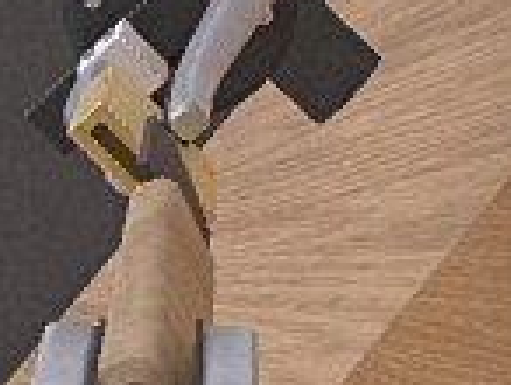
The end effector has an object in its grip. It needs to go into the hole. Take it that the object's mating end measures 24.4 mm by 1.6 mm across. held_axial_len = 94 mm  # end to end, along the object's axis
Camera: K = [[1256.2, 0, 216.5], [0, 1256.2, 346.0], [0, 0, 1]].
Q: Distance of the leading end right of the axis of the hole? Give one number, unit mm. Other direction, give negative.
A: +6.6

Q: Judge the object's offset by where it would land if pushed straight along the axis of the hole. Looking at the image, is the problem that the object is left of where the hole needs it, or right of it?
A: It's right of it.

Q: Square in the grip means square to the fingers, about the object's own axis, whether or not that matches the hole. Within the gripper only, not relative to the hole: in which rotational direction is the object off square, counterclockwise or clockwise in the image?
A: Counterclockwise

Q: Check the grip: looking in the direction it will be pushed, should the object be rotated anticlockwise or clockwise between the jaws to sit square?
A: It should be rotated clockwise between the jaws.

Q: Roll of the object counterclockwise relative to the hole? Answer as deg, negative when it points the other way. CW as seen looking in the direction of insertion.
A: -19

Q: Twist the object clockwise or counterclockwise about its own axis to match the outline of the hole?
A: counterclockwise

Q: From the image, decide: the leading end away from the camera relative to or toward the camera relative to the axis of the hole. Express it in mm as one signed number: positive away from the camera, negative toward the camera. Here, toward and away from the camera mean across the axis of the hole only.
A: -7.3

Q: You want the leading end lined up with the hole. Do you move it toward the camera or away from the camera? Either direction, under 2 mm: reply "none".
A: away

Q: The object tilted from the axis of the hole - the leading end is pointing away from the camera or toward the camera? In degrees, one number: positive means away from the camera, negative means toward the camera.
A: 0
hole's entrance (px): (143, 175)
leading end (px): (180, 160)
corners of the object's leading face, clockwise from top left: (170, 143), (174, 141), (191, 177), (187, 179)
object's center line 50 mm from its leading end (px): (169, 275)
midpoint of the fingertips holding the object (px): (152, 341)
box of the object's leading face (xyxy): [170, 141, 191, 179]
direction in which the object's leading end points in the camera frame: [0.01, -0.47, 0.88]
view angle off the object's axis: 20°
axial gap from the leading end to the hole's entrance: 8.4 mm
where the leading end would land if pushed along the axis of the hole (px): (182, 145)
